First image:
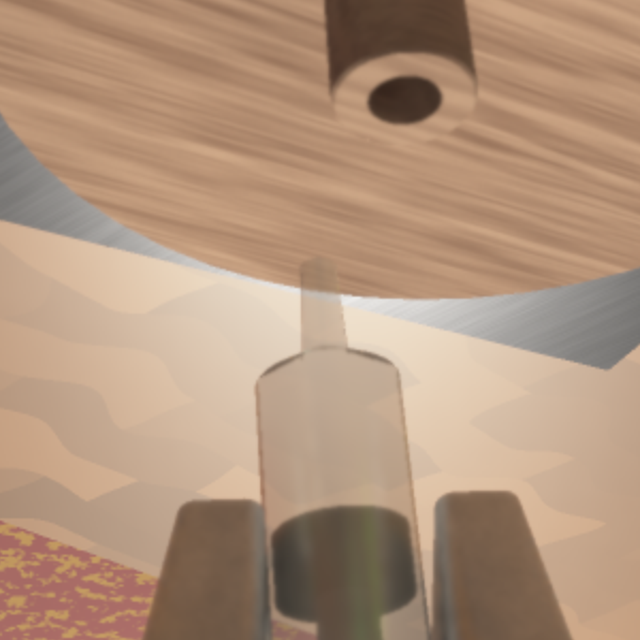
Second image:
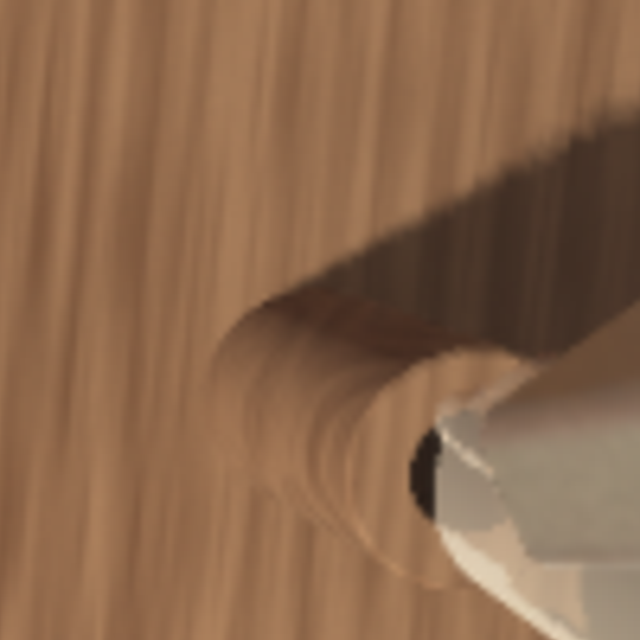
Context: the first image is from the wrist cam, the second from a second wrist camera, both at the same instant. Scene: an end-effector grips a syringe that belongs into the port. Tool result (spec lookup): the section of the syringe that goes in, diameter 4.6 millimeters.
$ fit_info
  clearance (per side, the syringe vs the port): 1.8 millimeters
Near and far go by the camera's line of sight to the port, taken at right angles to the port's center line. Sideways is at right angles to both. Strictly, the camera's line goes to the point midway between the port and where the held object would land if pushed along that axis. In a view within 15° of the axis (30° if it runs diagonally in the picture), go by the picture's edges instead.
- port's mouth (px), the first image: (404, 100)
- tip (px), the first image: (317, 267)
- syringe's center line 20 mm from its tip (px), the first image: (333, 447)
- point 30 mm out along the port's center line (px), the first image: (430, 337)
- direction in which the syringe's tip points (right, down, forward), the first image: [-0.11, -0.79, 0.60]
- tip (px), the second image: (469, 418)
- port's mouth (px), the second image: (473, 471)
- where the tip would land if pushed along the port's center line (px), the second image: (343, 364)
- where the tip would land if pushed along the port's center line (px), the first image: (310, 132)
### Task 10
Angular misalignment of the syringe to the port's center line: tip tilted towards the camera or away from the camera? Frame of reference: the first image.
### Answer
towards
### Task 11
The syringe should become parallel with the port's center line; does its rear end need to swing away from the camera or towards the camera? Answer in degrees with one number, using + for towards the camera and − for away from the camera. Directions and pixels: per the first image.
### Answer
3
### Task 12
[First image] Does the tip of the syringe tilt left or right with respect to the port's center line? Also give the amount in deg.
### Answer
1 degree left
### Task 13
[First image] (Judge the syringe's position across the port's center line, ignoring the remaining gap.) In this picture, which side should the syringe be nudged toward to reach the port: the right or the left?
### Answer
It should be nudged toward the right.
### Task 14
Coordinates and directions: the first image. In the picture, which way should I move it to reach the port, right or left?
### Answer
right
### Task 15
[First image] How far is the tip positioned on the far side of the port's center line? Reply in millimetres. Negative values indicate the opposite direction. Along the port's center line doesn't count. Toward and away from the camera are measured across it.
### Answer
4.1
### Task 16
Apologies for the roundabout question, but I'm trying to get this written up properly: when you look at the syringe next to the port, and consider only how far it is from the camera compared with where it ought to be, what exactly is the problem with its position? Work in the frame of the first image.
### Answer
It's too far from the camera
